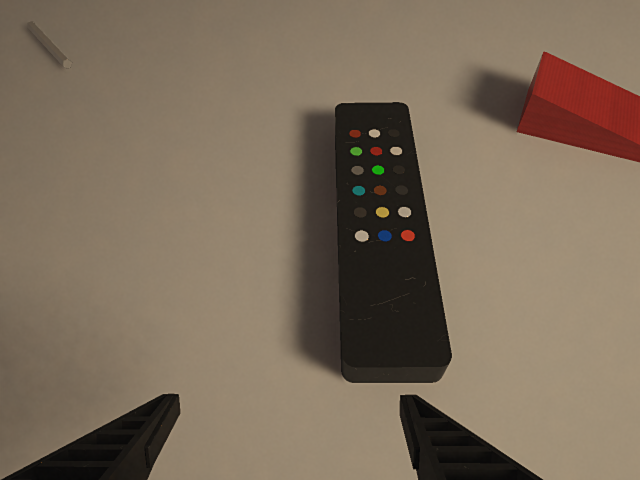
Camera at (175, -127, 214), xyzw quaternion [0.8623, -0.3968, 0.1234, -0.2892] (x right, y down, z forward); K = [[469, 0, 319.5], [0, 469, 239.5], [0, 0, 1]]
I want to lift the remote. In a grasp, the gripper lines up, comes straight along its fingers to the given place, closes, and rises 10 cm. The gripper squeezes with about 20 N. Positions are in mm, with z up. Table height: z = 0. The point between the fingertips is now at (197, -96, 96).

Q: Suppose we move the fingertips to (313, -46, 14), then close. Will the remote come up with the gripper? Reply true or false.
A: true
